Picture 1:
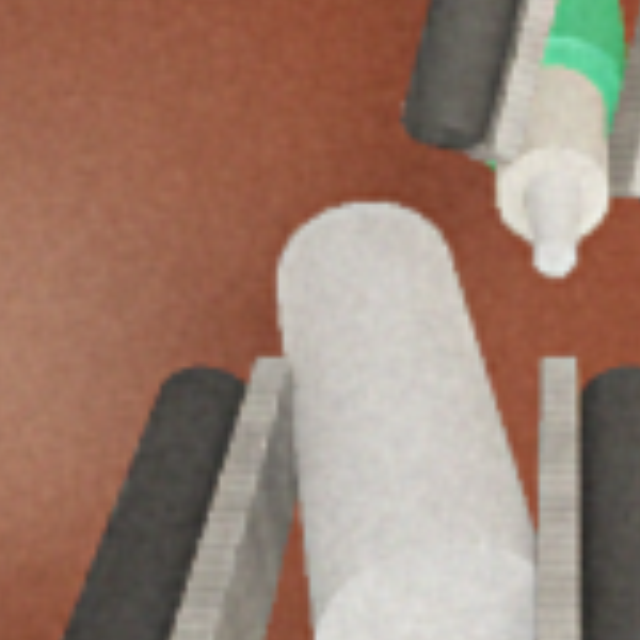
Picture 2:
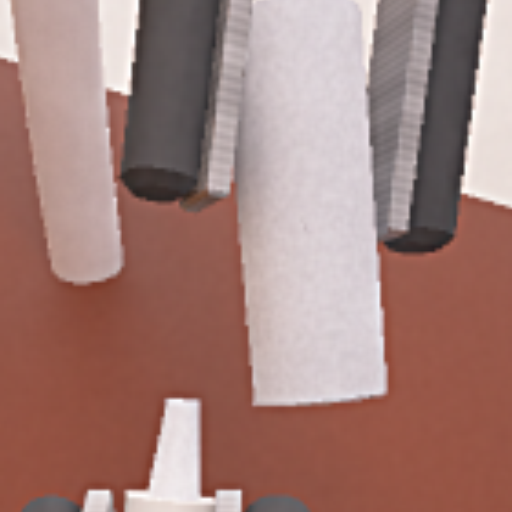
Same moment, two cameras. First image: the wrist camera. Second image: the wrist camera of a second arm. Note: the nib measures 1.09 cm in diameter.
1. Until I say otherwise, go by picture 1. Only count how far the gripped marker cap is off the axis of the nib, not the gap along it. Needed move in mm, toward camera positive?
2 mm
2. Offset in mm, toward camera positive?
-2 mm
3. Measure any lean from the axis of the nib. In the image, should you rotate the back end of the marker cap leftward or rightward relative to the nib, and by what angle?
Leftward, 12°
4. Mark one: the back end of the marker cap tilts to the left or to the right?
right
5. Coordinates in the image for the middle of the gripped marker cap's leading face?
[365, 276]
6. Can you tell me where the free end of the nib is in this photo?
[555, 258]
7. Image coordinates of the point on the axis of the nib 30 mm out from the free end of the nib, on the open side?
[564, 513]
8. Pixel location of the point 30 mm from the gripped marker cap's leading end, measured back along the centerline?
[416, 527]
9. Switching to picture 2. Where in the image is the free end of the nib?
[183, 399]
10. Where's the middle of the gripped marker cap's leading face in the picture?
[320, 399]
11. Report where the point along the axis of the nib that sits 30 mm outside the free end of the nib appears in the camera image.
[211, 100]
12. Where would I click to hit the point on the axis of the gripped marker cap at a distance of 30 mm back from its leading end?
[297, 111]
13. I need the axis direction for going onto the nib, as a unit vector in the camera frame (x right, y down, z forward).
[-0.10, 0.99, 0.08]
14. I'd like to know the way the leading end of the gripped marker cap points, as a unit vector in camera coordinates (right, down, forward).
[0.09, 0.98, 0.15]
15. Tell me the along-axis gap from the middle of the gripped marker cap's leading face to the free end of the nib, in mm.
2 mm
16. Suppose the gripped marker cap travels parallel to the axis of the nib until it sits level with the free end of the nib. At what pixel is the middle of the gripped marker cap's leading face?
[319, 413]
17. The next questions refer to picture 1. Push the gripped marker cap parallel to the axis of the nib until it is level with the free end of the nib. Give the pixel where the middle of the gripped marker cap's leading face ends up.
[366, 266]
